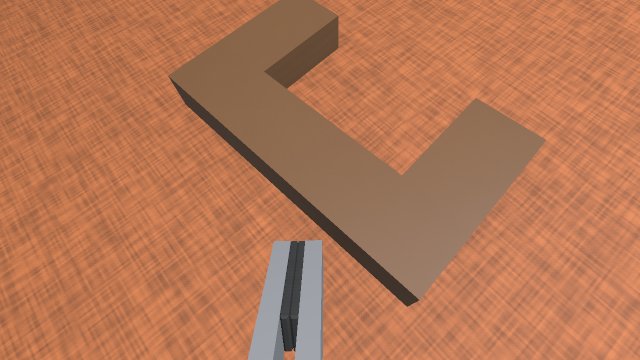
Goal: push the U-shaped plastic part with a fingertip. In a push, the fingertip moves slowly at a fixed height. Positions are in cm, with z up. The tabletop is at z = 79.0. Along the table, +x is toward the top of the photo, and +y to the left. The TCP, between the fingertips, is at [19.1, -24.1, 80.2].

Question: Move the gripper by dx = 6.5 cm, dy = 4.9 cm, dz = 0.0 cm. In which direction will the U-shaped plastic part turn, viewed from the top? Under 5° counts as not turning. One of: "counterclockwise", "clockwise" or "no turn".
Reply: no turn

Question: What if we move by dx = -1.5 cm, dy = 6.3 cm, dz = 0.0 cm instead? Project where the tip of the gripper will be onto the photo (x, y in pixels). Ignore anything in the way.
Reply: [82, 309]

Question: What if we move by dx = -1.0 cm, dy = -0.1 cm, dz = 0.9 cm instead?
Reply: [299, 285]

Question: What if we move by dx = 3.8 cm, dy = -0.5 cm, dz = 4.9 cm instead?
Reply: [306, 34]
